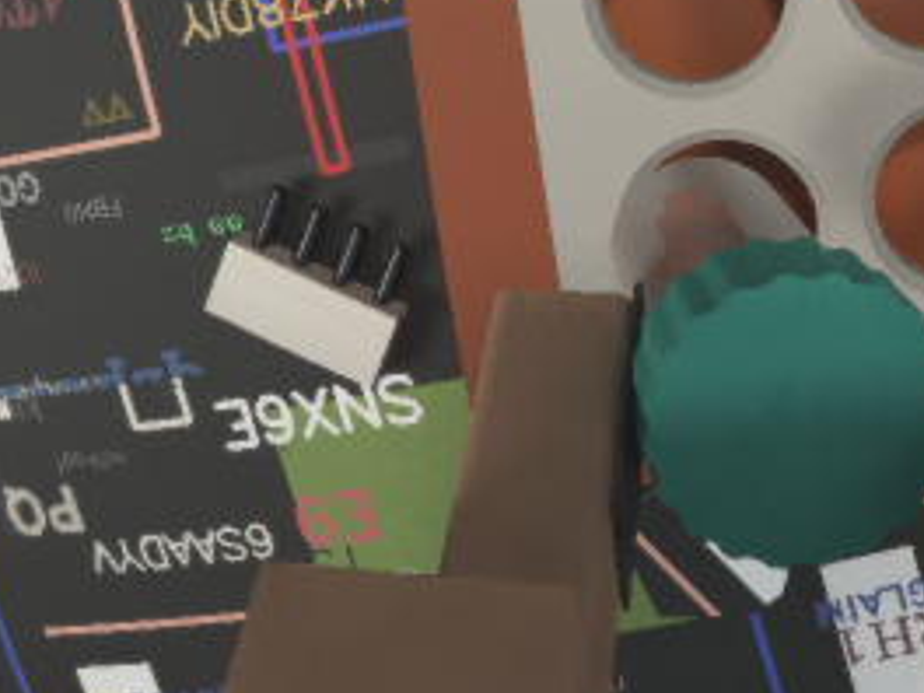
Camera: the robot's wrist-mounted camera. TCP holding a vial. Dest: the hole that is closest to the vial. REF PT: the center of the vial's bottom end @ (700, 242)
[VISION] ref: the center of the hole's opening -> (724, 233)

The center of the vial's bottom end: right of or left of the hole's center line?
Left

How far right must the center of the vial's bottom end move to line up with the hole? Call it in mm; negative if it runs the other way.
1.9

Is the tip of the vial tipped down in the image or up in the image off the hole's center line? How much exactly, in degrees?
0°

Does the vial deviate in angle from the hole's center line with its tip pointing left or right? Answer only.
Left

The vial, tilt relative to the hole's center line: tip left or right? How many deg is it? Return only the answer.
11° left

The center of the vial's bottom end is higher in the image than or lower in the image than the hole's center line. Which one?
Higher

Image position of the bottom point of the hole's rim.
(724, 322)

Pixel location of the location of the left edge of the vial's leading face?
(619, 245)

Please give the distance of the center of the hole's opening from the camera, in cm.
21.2 cm

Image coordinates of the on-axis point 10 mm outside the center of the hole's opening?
(720, 253)

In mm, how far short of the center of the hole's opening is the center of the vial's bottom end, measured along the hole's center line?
Can't tell exactly from nearly end-on: roughly 11 to 33 mm. A look from the side would help.

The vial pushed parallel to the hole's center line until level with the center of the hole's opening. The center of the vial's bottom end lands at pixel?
(709, 202)

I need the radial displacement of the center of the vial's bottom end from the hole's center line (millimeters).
4.5
